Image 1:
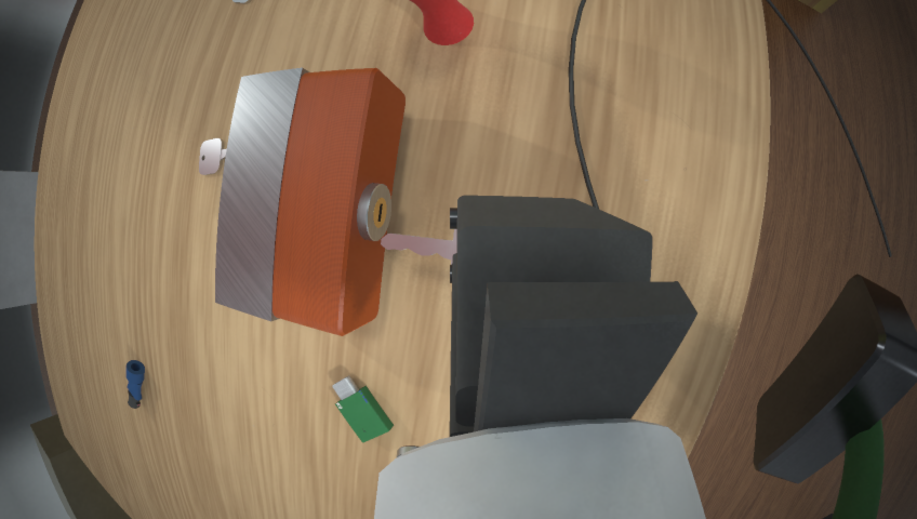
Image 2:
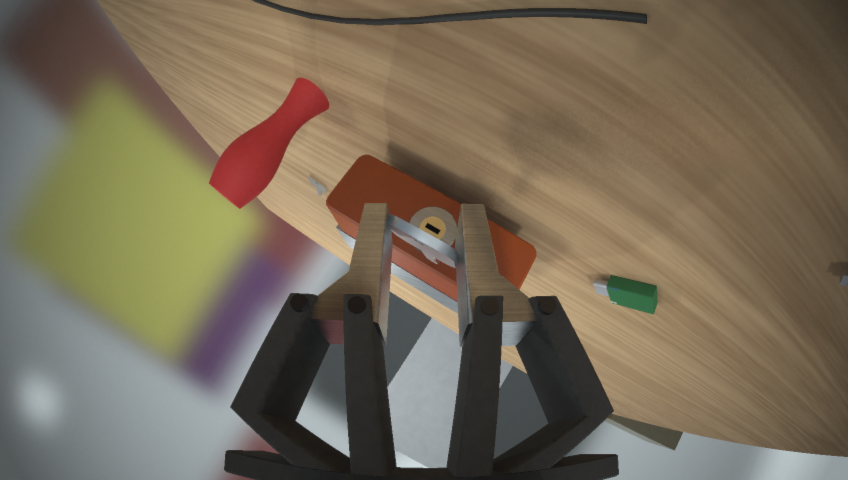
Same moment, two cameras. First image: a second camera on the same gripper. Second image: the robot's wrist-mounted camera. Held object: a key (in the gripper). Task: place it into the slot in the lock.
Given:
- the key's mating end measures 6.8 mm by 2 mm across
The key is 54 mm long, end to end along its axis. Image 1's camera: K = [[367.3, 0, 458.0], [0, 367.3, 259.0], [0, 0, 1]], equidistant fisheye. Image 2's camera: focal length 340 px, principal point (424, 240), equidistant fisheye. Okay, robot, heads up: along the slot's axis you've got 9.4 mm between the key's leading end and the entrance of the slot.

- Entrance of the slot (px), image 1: (380, 212)
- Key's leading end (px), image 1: (382, 241)
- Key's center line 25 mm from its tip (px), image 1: (443, 249)
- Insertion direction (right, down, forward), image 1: [-0.97, -0.15, 0.20]
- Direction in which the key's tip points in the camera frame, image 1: [-0.92, -0.13, 0.36]
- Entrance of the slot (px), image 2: (432, 228)
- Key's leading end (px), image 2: (434, 260)
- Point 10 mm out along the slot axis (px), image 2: (433, 221)
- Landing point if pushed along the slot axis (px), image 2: (434, 265)
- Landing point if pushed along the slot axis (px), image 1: (360, 238)

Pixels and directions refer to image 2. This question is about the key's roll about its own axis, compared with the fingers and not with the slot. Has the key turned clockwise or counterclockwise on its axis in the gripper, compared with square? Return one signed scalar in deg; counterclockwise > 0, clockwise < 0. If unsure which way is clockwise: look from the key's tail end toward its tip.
-30

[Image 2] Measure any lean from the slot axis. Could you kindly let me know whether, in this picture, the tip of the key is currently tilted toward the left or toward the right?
The tip is tilted toward the right.

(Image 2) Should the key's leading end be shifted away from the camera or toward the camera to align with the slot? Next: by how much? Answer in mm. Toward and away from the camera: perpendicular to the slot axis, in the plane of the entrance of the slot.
Away, 18.5 mm

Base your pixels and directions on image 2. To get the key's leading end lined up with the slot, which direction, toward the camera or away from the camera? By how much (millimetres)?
Away, 18.5 mm

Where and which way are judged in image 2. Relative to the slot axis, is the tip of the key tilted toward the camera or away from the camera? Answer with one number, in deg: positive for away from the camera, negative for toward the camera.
8

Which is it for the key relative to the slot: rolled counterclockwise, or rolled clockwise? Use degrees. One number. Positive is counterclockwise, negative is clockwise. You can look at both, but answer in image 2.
1

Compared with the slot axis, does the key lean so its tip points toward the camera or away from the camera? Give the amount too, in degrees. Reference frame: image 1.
Away, 10 degrees
